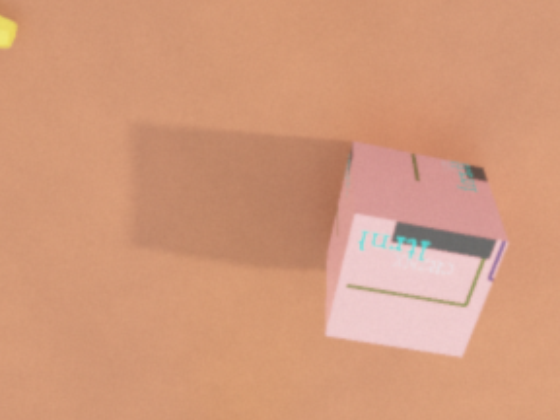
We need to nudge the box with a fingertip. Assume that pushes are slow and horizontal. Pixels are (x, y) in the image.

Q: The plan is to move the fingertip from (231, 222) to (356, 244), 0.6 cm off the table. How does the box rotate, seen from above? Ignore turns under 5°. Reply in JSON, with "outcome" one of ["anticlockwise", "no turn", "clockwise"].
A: {"outcome": "anticlockwise"}
